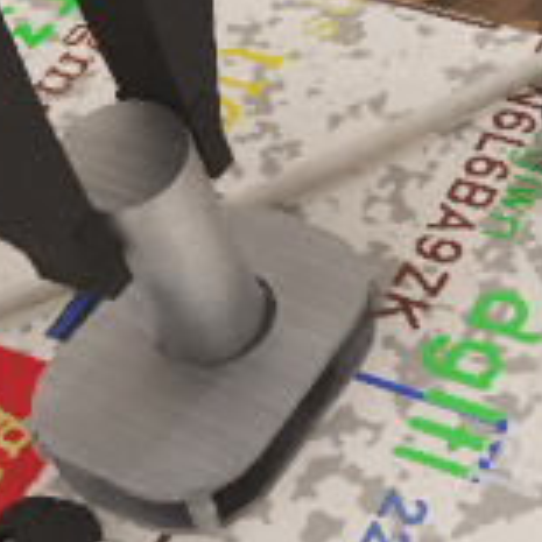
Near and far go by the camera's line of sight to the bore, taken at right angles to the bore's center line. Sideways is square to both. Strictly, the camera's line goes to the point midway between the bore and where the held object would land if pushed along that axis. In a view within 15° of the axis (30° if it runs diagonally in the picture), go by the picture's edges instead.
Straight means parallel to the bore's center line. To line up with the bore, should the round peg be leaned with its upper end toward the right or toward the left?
Its upper end should be leaned toward the right.
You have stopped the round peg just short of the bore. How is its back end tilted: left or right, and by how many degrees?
Left, 5°
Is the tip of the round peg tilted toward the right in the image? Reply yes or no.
yes
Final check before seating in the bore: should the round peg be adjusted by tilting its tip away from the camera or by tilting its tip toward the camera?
It should be adjusted by tilting its tip 6° toward the camera.
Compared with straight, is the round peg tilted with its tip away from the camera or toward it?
It's tilted with its tip away from the camera.
